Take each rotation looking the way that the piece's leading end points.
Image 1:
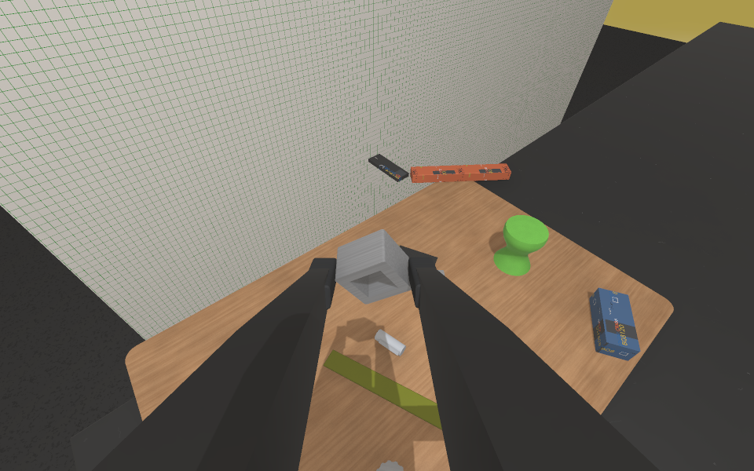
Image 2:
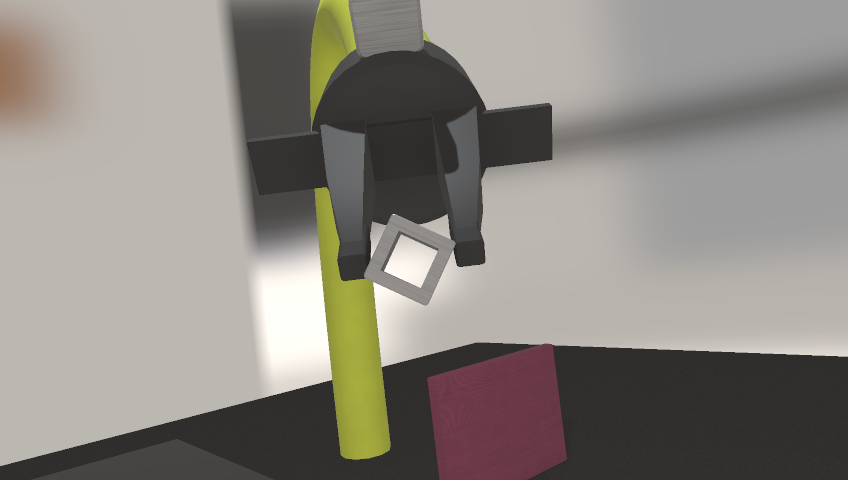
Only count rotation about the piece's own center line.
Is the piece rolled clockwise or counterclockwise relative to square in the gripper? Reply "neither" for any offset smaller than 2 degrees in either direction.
Counterclockwise

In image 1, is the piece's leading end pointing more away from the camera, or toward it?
Away
